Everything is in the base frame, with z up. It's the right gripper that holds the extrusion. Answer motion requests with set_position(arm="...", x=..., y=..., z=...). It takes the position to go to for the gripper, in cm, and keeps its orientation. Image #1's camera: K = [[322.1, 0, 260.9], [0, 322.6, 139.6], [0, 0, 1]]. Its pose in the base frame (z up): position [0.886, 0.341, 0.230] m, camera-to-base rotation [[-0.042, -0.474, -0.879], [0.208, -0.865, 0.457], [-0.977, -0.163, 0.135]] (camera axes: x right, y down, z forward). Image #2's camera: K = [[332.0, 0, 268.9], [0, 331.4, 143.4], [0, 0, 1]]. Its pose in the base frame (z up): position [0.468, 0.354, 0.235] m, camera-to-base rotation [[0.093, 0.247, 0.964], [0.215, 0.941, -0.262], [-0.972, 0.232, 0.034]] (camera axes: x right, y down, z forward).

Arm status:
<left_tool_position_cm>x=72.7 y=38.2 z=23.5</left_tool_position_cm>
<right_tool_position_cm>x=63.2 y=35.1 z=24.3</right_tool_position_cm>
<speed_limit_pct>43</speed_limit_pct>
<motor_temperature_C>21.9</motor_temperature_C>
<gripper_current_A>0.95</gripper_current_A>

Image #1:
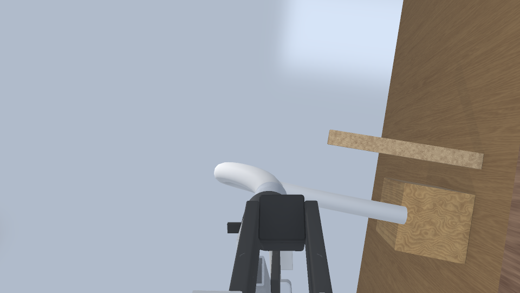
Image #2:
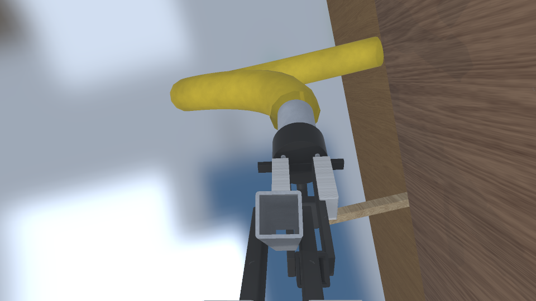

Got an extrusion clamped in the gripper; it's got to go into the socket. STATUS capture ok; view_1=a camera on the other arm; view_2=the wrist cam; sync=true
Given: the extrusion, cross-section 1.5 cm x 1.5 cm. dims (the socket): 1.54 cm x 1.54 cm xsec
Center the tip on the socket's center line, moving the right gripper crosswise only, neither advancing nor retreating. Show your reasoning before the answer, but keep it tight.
Now at x=63.2 y=35.1 z=24.3
Move by x=0.1 y=2.4 z=-1.3
x: 63.2 + 0.1 = 63.3
y: 35.1 + 2.4 = 37.5
z: 24.3 - 1.3 = 23.0
Answer: set_position(arm="right", x=63.3, y=37.5, z=23.0)
